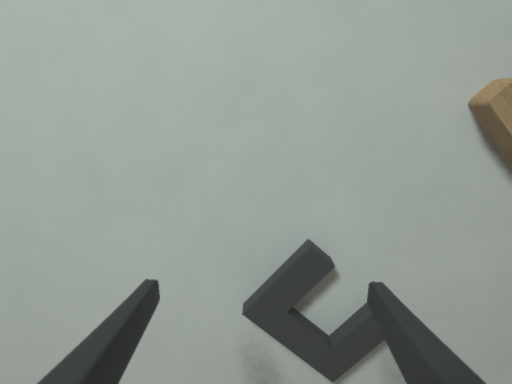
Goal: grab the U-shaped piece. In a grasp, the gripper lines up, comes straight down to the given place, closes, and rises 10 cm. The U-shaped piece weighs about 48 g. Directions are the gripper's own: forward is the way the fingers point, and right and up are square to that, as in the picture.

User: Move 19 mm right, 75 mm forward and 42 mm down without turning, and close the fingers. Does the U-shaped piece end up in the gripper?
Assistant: Yes

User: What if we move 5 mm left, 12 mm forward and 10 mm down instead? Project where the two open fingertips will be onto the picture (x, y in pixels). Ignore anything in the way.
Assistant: [159, 292] and [348, 295]
